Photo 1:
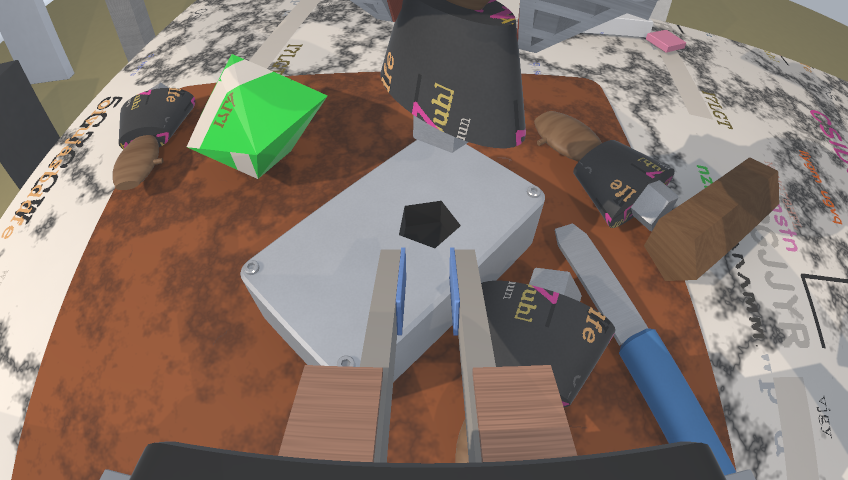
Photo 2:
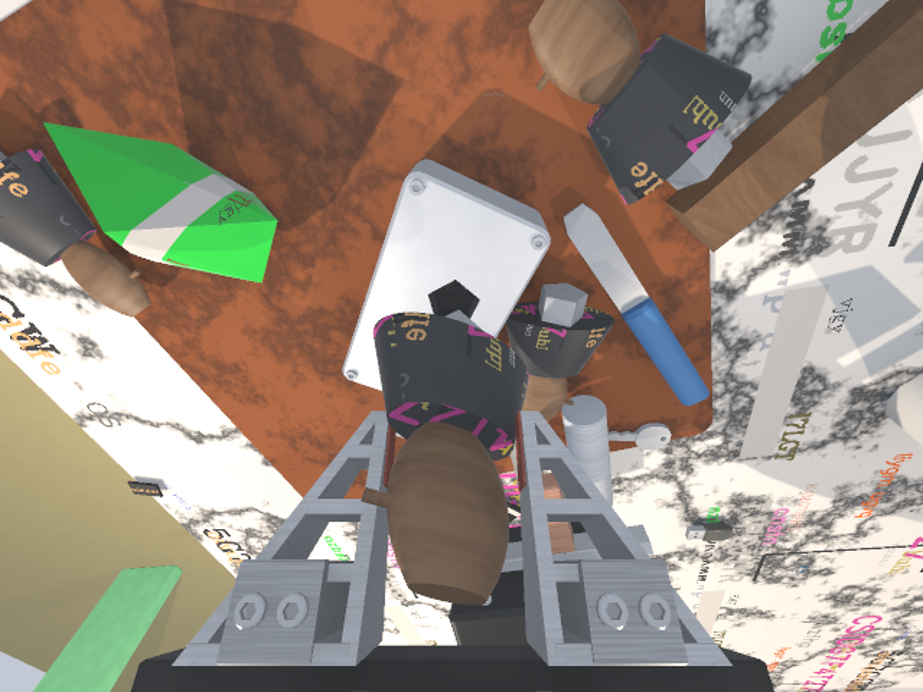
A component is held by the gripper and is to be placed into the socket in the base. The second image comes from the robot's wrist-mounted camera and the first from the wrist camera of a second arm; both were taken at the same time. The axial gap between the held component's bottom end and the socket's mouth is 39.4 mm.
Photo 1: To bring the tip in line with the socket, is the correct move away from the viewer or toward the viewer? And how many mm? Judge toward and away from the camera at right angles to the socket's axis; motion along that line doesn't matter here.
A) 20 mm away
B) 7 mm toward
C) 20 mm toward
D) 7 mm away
B

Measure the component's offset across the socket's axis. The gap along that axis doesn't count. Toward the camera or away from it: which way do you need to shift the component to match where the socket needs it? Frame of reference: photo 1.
Toward

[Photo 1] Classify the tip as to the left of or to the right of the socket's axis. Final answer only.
Right

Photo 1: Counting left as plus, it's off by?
-5 mm

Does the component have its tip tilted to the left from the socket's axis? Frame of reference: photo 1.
Yes

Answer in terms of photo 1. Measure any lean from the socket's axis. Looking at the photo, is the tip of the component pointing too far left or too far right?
It's pointing too far left.

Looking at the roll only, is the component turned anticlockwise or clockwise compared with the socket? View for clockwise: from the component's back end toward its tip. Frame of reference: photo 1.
Clockwise
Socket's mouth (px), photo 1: (428, 222)
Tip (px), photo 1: (445, 129)
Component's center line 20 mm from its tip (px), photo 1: (450, 79)
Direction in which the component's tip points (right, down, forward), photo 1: [-0.04, 0.59, 0.81]
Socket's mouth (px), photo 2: (453, 304)
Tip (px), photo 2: (454, 336)
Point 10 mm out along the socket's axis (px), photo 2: (451, 315)
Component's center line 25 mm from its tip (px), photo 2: (453, 381)
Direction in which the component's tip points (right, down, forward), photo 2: [0.00, -0.57, 0.82]
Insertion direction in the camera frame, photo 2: [0.04, -0.56, 0.83]
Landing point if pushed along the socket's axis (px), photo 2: (459, 288)
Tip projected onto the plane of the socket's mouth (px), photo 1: (442, 209)

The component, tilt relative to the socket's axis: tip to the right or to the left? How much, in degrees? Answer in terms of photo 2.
Left, 3°

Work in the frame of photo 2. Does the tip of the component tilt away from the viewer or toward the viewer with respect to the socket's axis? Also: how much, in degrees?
Toward, 1°
